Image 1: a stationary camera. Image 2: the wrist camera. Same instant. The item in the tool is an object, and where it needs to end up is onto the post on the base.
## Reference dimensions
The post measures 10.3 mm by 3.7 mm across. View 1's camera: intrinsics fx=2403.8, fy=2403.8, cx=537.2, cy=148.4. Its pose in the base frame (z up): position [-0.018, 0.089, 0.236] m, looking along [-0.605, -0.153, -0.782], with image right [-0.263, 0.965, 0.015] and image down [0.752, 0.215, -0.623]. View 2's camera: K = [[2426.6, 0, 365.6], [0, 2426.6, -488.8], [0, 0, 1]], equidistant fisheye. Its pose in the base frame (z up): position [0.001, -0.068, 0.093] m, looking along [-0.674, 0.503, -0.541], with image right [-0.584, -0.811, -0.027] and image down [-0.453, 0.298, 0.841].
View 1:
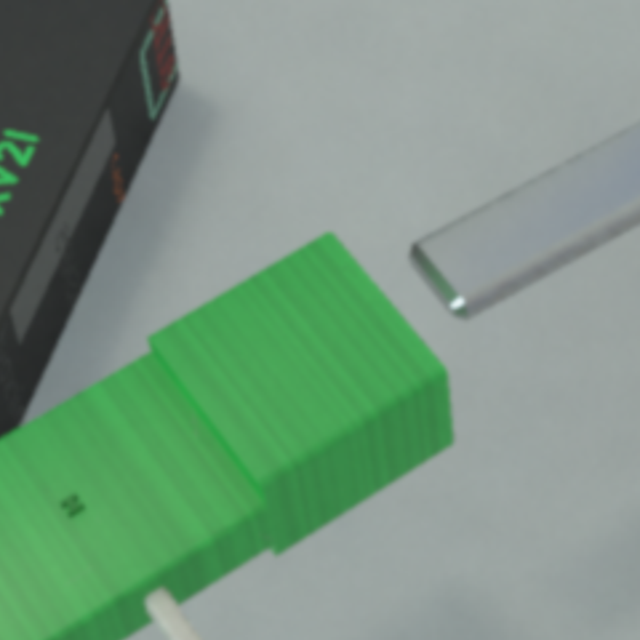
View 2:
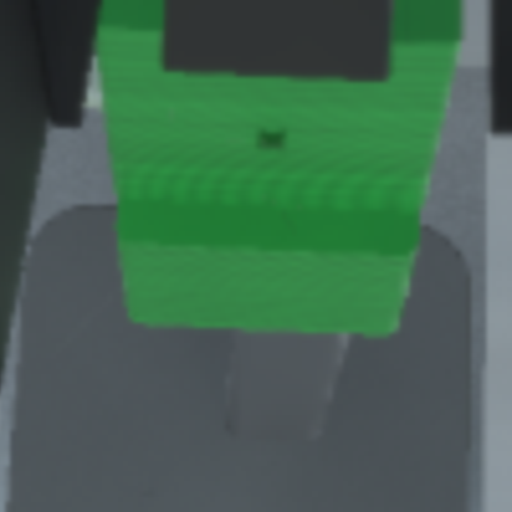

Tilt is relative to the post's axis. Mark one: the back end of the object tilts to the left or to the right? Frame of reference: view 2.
left
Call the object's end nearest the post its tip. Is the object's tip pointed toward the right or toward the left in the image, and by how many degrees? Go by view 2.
Toward the right, 1.7°
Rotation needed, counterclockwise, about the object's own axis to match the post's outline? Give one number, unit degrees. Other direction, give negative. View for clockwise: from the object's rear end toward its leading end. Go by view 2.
0.0
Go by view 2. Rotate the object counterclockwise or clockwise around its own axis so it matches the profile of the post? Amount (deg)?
0.0°
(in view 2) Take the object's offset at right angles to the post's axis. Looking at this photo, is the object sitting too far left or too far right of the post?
It's sitting too far left.
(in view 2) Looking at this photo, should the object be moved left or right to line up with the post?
It should be moved right.
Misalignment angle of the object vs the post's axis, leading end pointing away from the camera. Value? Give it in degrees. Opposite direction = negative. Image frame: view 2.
-2.2
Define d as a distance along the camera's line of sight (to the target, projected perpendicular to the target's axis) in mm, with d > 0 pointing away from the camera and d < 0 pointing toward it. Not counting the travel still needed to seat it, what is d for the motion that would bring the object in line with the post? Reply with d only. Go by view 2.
1.4
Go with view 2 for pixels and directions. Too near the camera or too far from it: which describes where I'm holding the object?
Too near the camera.
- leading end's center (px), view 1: (393, 336)
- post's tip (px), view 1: (431, 285)
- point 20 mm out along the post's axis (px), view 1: (255, 382)
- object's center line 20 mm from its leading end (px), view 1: (215, 445)
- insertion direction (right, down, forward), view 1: [0.82, -0.44, 0.36]
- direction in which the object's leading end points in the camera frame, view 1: [0.81, -0.48, 0.34]
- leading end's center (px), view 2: (266, 244)
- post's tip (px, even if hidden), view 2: (308, 257)
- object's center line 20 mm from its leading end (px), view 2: (270, 156)
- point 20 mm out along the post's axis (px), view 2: (323, 185)
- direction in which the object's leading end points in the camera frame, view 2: [-0.05, 0.57, 0.82]
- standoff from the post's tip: 6.7 mm
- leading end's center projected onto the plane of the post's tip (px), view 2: (263, 266)
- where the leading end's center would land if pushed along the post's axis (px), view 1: (451, 304)
